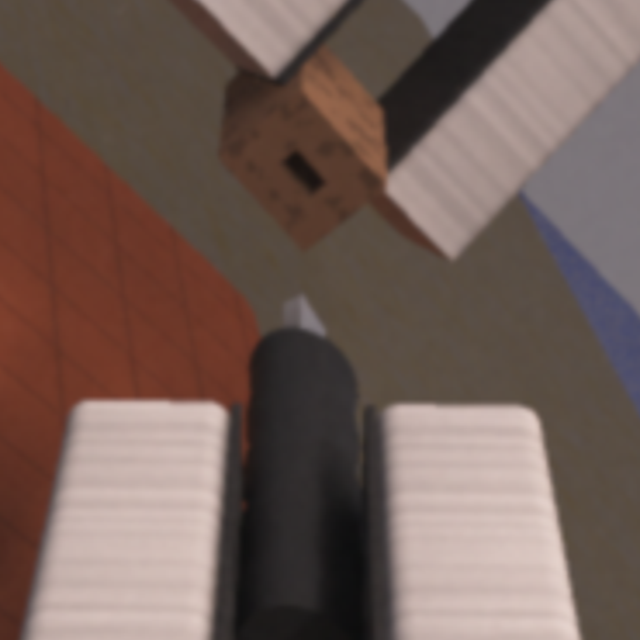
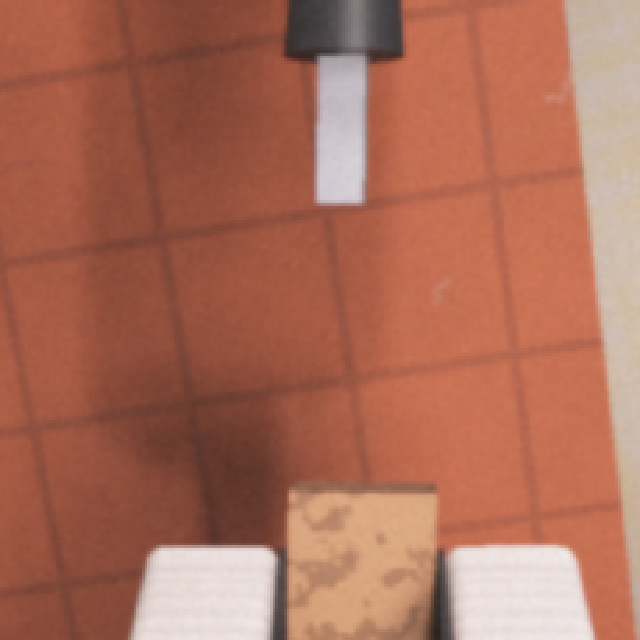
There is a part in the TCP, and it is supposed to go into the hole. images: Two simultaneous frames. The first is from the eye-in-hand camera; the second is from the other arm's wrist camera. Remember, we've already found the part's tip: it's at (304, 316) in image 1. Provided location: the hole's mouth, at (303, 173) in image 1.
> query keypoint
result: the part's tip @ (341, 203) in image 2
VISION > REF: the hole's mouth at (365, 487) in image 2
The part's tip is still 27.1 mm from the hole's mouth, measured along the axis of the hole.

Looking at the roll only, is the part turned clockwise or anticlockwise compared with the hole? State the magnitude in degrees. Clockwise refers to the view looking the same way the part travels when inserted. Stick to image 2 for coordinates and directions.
Clockwise, 9°
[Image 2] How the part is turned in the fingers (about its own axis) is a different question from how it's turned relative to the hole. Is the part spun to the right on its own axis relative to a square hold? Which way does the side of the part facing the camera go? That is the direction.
Yes
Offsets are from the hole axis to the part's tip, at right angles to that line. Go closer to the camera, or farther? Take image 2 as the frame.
Closer.
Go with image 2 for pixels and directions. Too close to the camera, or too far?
Too far.
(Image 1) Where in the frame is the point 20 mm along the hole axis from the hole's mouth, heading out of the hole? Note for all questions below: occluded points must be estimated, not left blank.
(301, 252)
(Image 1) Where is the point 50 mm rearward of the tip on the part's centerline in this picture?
(300, 613)
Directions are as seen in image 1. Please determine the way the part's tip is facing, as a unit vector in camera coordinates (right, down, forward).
[0.03, -0.52, 0.85]
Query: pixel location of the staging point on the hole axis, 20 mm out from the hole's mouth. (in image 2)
(368, 279)
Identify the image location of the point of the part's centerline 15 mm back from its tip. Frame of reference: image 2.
(343, 40)
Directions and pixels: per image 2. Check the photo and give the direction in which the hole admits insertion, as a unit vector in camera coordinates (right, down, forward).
[-0.02, 0.98, 0.20]
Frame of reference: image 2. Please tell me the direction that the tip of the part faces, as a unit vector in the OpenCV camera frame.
[-0.02, 0.98, 0.20]
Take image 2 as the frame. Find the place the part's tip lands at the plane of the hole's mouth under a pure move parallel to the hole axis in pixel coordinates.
(337, 485)
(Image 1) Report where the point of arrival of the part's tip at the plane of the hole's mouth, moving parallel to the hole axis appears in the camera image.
(306, 203)
